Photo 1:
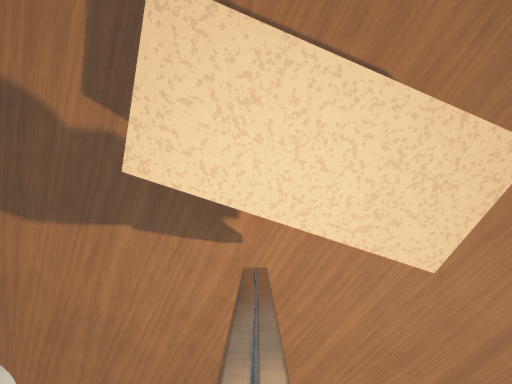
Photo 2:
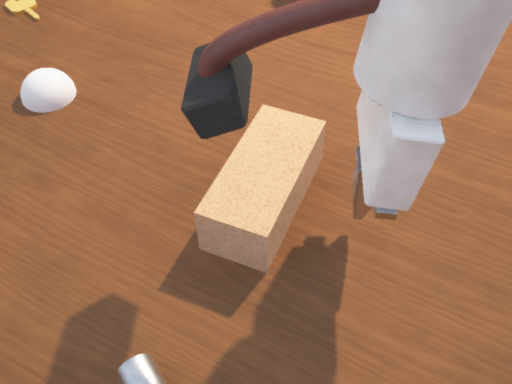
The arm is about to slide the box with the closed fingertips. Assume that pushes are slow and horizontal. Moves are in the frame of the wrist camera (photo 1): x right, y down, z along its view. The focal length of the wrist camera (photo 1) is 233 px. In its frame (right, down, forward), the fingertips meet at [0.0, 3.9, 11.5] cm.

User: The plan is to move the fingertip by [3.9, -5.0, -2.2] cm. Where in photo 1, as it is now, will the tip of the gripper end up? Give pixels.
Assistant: [353, 164]

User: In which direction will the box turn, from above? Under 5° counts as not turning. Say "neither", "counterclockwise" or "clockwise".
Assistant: counterclockwise

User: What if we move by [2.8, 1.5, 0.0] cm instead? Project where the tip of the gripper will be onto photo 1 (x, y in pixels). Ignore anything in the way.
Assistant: [312, 301]

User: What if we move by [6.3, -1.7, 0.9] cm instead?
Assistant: [373, 232]

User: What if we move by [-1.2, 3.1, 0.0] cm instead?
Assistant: [230, 333]

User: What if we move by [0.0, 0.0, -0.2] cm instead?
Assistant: [255, 272]

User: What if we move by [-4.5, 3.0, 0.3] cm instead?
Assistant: [166, 327]
